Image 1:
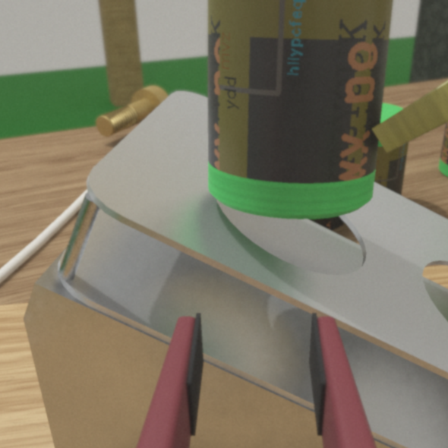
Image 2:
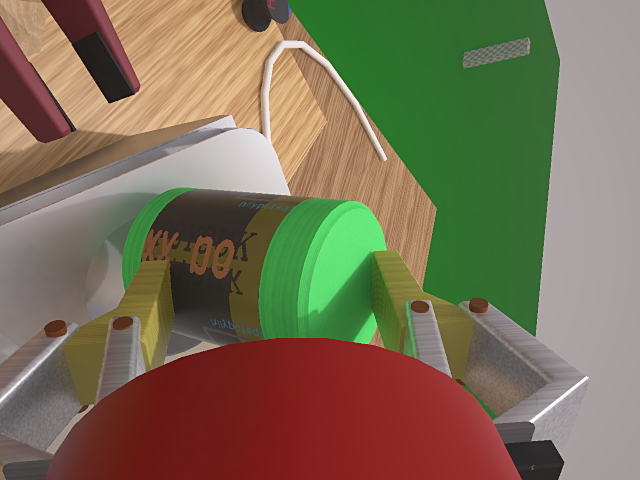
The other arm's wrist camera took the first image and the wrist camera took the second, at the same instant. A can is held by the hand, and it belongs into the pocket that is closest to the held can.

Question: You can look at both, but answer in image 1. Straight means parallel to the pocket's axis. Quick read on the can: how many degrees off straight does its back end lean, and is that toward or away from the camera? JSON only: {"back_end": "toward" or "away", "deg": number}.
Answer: {"back_end": "away", "deg": 5}

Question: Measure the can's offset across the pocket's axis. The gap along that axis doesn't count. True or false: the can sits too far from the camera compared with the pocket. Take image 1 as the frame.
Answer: False

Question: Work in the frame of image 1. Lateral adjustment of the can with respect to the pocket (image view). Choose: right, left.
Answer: Right

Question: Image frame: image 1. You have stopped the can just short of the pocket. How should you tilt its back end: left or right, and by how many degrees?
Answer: Right, 26°

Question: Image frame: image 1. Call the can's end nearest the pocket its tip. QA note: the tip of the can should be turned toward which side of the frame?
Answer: Left

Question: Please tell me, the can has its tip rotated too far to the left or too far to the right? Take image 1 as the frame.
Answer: Too far to the right.
